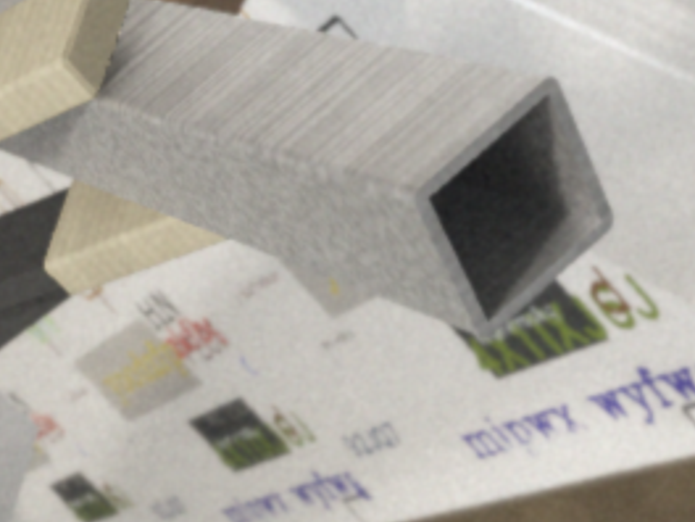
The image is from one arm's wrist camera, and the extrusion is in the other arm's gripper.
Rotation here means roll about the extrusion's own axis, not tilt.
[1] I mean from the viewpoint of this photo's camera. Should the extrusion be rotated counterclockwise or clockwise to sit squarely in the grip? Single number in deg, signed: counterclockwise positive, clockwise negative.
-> 12
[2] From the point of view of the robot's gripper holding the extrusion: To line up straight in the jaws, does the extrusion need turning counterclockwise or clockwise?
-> Clockwise
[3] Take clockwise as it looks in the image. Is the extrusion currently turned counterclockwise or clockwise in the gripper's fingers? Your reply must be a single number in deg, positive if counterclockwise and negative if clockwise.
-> -12
